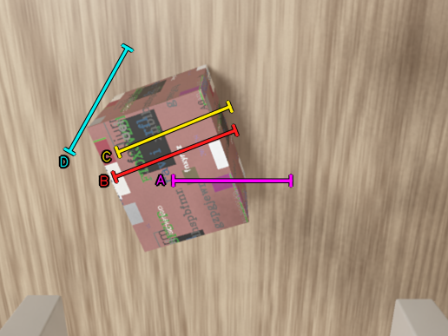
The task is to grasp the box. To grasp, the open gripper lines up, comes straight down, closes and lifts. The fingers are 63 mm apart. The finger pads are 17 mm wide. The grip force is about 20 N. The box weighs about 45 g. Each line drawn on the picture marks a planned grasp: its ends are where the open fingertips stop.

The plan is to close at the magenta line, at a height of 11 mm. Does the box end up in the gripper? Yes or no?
No
